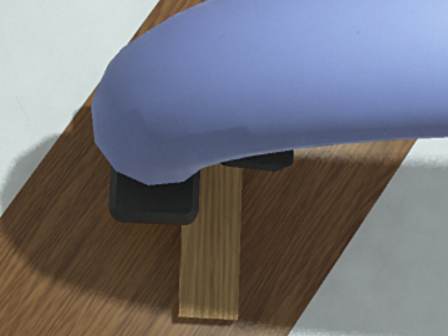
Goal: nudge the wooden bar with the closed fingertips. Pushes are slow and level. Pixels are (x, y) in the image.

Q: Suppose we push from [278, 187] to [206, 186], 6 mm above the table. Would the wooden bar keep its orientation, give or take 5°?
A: No.
